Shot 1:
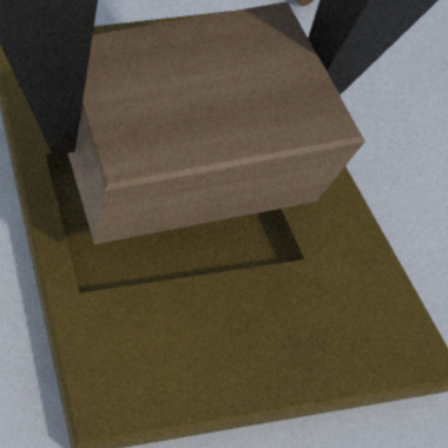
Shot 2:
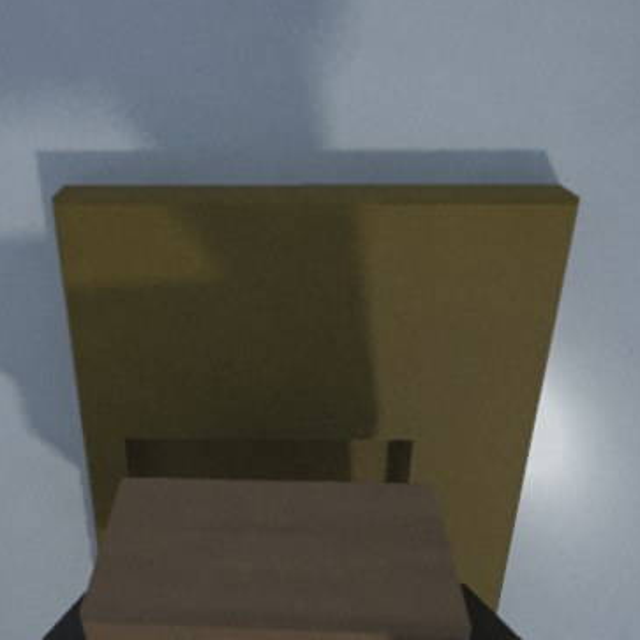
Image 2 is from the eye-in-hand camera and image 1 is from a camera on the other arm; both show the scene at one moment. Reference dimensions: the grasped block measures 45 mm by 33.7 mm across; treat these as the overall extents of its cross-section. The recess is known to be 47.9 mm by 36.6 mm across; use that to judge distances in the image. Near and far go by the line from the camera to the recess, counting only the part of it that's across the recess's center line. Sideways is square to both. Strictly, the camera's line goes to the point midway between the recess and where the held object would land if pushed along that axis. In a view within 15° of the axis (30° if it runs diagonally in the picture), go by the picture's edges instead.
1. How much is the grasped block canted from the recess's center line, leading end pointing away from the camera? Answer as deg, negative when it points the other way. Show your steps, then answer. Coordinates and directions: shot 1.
If it were straight, the grasped block would be seen about 43° from end-on
It's seen about 38° from end-on
Its rear end leans 43 - 38 = 5° closer to the camera, so its leading end points farther from the camera
=> 5
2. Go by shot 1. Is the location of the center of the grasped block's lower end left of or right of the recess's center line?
Left
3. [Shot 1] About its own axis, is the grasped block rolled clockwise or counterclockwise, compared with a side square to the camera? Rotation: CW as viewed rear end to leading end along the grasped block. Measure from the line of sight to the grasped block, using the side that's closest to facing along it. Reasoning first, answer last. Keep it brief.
Across its leading end, its midline runs from (76, 174) to (278, 136)
Square to the camera, that would run from (80, 124) to (284, 188)
So it's rolled about 34° counterclockwise
=> Counterclockwise
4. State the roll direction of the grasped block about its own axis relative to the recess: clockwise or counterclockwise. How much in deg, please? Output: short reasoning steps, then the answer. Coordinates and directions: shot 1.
Across its leading end, its midline runs from (76, 174) to (278, 136)
Matched to the recess, that would run from (76, 171) to (280, 139)
So it's rolled about 2° counterclockwise
=> 2° counterclockwise
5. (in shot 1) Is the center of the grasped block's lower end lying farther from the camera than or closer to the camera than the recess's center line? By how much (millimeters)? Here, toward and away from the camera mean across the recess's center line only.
4.8 mm farther
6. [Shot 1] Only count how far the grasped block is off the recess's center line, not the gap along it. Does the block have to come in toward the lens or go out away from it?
in
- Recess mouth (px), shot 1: (168, 203)
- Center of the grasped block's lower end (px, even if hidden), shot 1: (178, 155)
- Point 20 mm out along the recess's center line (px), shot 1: (191, 142)
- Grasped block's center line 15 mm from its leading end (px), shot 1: (196, 107)
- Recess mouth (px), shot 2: (267, 522)
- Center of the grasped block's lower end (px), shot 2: (277, 554)
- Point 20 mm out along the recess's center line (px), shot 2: (269, 638)
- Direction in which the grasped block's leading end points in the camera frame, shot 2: [0.06, -0.42, 0.91]
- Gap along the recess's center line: 10.3 mm
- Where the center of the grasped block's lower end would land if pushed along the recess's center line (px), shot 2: (275, 501)
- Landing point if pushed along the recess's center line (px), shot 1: (167, 185)
